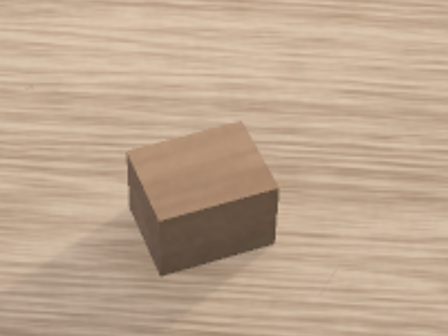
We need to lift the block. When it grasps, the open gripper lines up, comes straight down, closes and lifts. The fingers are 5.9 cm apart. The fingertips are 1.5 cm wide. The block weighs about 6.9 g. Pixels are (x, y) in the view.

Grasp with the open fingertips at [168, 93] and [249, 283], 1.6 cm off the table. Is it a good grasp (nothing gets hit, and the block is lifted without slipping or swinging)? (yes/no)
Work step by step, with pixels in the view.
Way in: clear.
The fingers overlap it by 0.3 cm from their tips.
Width at the pads: 2.1 cm
Once gripped, the pads press on it head-on.
Weight: about 6.9 g
Center of mass: [201, 198], 0.0 cm horizontally from the middle of where it's gripped
The pads can hold that.
Answer: yes
